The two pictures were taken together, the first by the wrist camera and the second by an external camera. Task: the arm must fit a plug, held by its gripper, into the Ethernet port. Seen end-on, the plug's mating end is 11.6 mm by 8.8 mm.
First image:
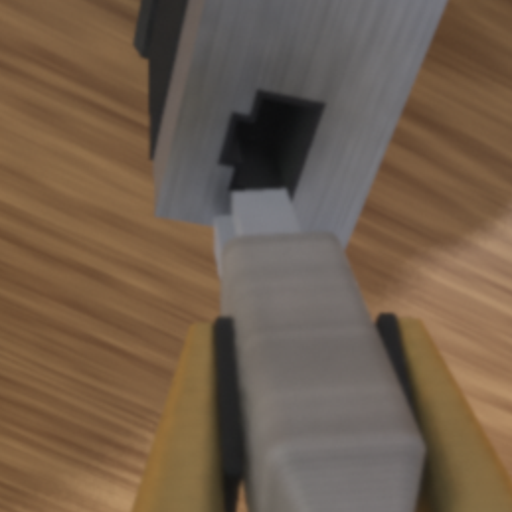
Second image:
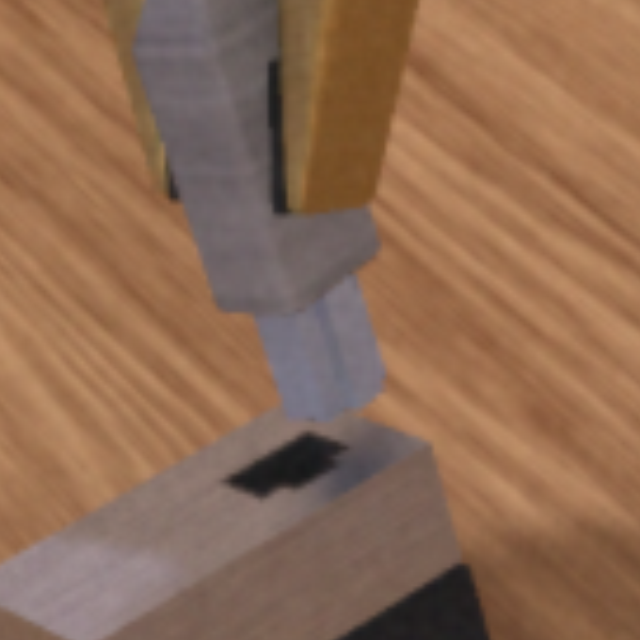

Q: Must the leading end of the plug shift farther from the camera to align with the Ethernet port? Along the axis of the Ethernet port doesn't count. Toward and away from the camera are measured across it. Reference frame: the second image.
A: no

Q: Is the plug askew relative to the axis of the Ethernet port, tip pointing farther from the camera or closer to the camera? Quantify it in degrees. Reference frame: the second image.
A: closer, 2°

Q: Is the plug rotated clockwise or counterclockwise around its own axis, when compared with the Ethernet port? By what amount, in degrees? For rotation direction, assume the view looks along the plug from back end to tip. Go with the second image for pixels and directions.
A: counterclockwise, 14°

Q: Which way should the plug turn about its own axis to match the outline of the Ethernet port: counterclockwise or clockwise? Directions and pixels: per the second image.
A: clockwise

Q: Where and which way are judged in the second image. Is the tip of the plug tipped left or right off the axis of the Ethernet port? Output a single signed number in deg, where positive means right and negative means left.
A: 1
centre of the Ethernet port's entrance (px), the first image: (275, 148)
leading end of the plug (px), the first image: (256, 229)
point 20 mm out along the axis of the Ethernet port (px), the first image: (298, 232)
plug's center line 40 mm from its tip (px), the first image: (321, 462)
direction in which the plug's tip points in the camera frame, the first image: [-0.07, -0.65, 0.76]
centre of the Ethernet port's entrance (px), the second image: (285, 464)
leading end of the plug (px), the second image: (337, 398)
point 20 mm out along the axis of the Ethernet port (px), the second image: (237, 310)
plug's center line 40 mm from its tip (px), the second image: (235, 72)
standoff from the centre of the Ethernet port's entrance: 4 mm
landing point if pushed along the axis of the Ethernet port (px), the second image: (346, 429)
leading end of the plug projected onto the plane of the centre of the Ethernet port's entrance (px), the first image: (253, 213)

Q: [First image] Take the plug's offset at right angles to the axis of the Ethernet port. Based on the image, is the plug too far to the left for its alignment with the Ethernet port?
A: Yes

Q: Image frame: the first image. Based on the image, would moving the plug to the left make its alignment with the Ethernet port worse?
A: Yes

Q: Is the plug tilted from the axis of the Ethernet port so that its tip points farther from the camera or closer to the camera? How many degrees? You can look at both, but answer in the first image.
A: closer, 1°
